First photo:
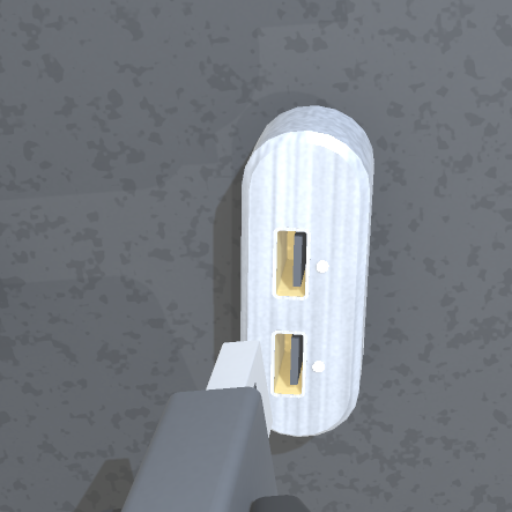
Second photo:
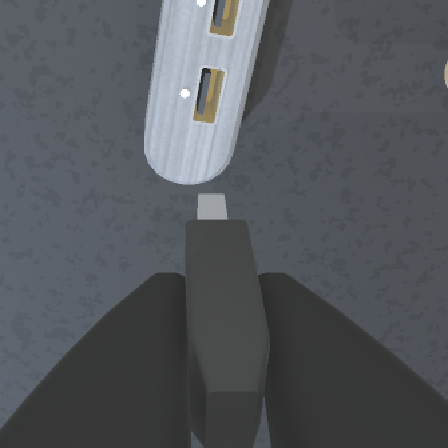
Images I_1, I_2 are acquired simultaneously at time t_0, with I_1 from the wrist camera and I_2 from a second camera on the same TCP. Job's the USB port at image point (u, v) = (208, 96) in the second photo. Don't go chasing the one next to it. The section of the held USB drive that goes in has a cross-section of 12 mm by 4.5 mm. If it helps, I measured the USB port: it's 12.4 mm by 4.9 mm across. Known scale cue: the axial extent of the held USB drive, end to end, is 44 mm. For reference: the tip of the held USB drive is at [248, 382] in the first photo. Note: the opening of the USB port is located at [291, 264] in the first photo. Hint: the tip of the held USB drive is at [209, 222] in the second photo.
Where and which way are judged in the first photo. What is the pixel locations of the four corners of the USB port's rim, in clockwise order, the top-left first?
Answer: [277, 230], [307, 231], [304, 296], [275, 295]
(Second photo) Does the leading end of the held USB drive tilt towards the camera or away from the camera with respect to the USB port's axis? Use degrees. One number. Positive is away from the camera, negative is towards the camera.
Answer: 0
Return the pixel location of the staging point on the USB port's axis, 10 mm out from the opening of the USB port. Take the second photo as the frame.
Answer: [210, 114]
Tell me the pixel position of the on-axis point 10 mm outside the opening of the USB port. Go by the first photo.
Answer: [281, 297]
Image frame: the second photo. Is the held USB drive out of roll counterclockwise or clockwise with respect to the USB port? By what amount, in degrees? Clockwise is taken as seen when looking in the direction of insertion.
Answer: Counterclockwise, 9°
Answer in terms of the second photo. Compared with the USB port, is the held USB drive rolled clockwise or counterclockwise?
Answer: Counterclockwise
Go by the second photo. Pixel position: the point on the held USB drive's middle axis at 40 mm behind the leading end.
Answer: [227, 397]
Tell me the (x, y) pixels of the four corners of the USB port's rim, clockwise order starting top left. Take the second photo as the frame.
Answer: [202, 67], [224, 70], [213, 123], [192, 120]
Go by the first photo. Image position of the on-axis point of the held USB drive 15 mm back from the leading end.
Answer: [220, 474]
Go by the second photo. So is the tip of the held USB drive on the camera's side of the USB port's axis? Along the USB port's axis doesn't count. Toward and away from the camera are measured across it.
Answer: No
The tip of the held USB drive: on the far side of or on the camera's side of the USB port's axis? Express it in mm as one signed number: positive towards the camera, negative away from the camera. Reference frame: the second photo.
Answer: -6.7
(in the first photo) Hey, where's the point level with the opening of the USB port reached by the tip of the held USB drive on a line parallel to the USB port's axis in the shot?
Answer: [295, 225]
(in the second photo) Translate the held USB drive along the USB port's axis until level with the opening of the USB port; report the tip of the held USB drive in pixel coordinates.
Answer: [199, 125]
